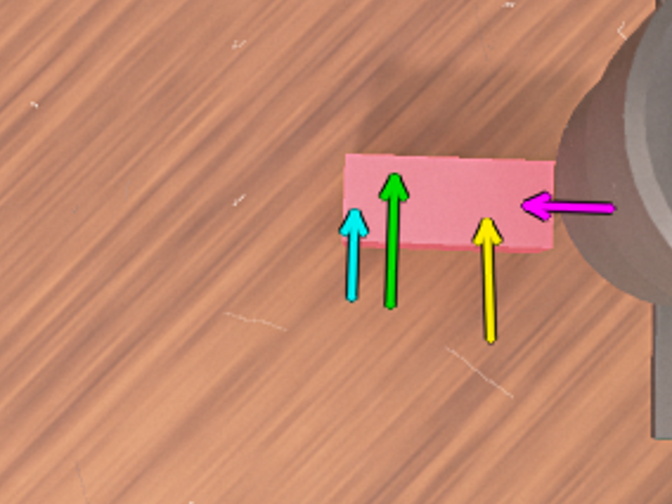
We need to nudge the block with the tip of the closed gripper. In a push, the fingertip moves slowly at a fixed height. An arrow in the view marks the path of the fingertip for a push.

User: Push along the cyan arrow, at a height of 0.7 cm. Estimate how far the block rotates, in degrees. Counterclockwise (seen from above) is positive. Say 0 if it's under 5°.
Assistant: -24
